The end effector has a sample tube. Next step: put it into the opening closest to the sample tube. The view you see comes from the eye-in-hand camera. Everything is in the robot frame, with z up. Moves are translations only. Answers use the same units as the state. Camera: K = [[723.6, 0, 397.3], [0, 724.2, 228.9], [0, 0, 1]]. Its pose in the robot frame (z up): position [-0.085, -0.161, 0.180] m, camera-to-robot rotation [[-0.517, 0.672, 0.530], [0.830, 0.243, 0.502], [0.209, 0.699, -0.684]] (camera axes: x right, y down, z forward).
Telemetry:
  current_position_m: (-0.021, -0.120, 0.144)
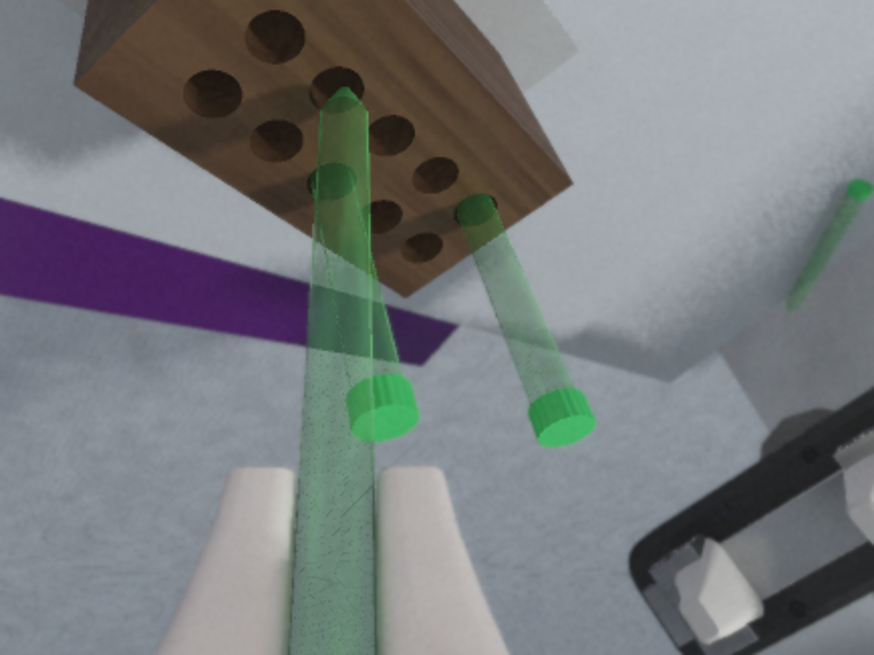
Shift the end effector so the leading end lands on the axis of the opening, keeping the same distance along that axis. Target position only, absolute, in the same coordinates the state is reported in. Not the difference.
(-0.020, -0.121, 0.144)
